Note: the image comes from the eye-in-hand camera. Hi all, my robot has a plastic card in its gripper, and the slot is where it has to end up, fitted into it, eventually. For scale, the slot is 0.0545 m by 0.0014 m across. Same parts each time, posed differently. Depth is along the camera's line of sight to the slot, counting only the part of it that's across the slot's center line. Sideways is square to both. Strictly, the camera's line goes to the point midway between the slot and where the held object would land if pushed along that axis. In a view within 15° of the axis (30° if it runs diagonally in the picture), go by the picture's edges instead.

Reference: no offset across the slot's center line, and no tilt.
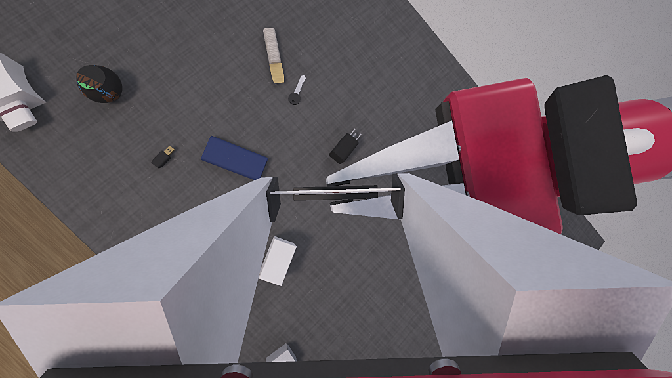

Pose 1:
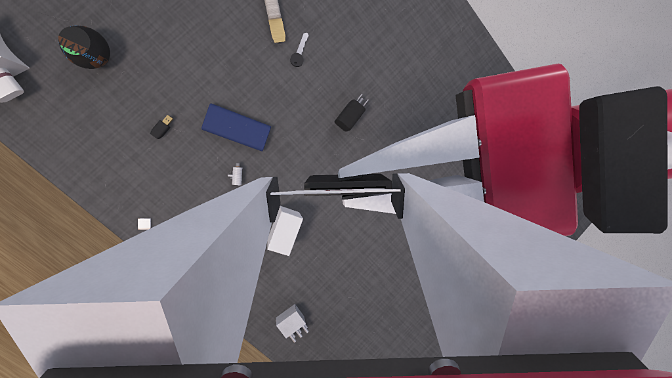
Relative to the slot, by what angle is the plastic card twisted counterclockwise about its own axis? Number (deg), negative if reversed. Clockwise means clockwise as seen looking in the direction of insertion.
0
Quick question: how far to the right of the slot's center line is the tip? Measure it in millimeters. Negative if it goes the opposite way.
-8.6

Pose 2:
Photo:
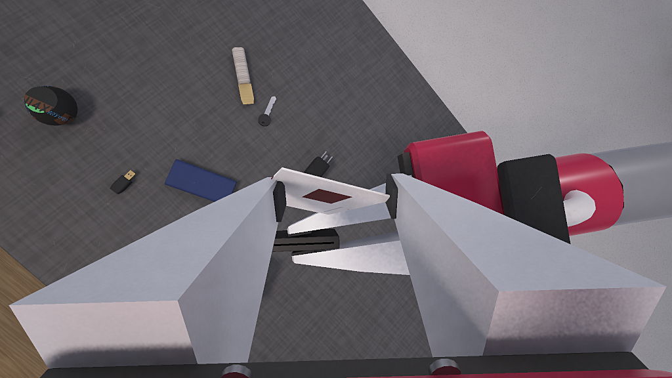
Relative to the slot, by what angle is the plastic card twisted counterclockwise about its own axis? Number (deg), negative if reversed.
-13
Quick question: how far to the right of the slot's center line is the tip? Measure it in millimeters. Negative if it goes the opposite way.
-2.2

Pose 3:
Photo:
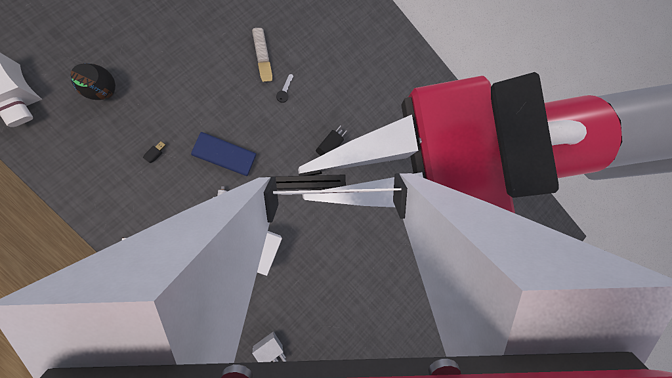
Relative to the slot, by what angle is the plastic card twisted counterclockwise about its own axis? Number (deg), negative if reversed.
0
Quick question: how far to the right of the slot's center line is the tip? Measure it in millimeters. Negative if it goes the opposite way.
+14.7

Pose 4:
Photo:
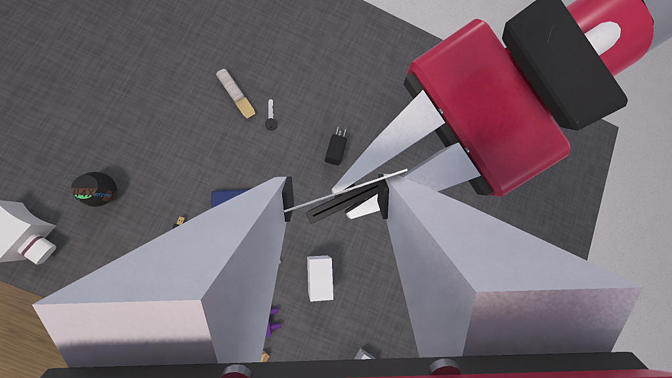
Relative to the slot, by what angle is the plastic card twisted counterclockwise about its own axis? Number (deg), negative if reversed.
-6
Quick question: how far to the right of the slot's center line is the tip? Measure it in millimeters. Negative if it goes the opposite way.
-2.7

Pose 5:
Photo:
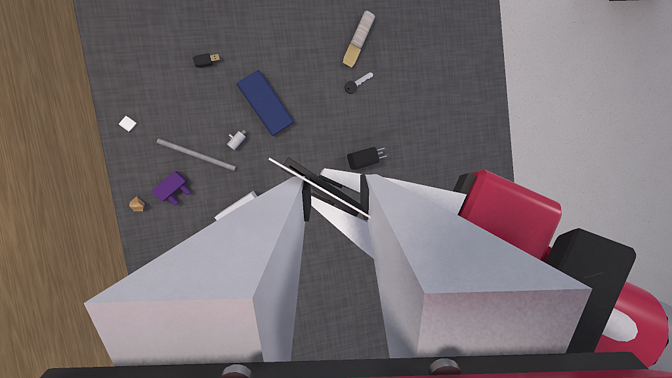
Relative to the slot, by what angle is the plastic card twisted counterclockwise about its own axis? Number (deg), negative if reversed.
+3
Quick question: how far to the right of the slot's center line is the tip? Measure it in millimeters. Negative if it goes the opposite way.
+5.3

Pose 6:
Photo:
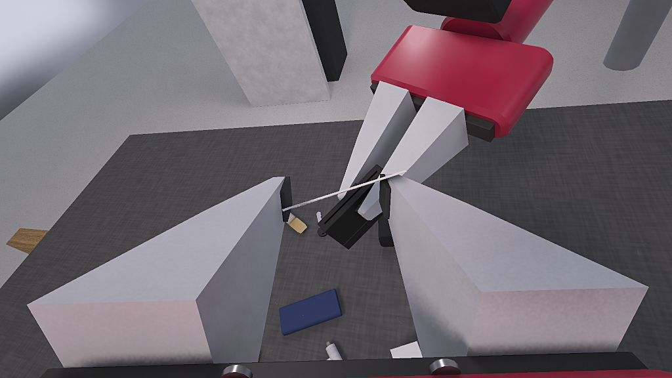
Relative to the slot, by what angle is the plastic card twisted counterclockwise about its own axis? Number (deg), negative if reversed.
-28
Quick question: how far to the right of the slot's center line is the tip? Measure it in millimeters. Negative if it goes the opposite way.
-3.0

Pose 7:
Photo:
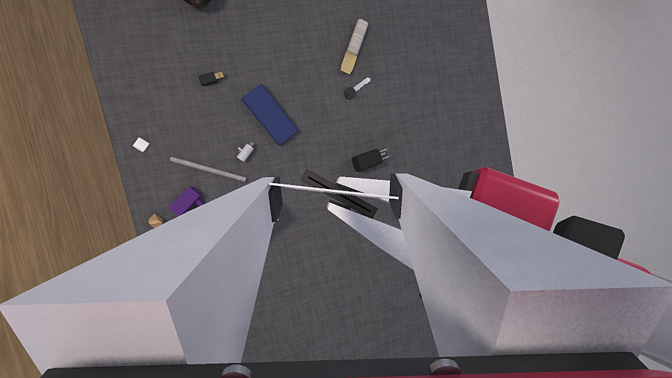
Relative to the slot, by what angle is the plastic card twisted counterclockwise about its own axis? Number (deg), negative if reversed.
+23
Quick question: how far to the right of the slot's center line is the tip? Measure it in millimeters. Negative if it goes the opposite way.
-3.5
